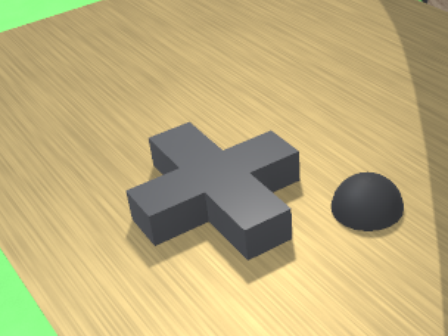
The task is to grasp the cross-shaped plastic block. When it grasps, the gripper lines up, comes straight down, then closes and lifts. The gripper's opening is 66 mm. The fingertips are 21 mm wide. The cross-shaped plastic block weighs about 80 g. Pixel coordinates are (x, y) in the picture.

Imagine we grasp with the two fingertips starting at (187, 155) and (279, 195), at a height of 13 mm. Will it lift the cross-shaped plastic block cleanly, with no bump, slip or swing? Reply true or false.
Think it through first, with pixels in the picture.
Way in: a finger hits the cross-shaped plastic block at (172, 154).
Answer: false
